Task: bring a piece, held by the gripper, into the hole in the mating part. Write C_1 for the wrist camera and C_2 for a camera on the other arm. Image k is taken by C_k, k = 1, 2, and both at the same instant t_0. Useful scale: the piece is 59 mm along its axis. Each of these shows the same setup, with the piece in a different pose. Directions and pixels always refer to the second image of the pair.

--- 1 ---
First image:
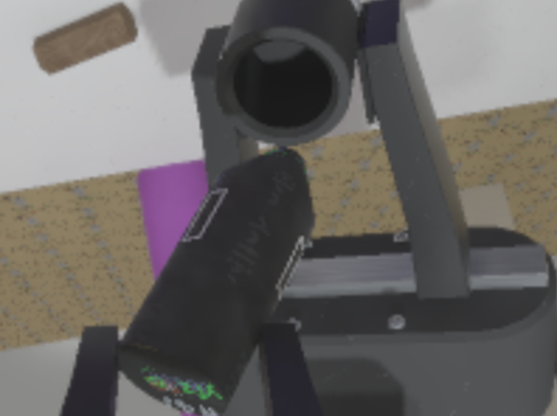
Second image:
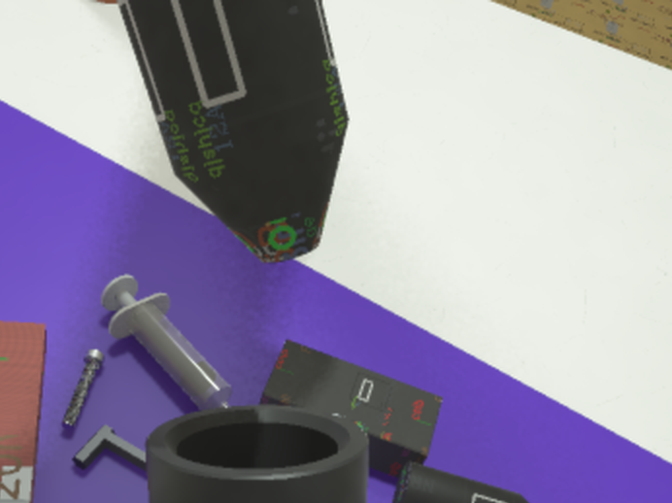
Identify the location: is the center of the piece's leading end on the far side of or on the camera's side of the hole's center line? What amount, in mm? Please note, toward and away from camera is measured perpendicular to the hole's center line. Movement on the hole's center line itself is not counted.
1 mm to the camera's side
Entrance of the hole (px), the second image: (257, 435)
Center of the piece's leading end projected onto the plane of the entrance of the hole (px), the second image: (290, 438)

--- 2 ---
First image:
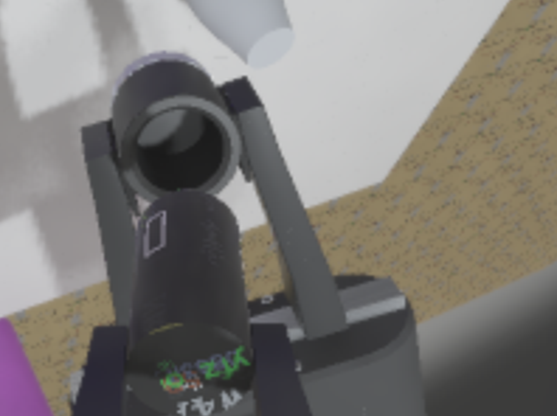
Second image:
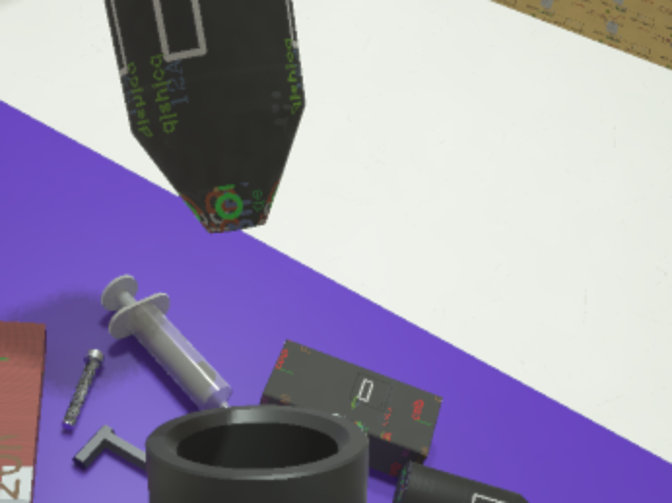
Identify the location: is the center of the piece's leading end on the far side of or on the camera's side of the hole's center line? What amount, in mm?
2 mm to the far side
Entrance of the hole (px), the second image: (257, 435)
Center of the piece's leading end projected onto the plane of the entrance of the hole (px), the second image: (241, 432)
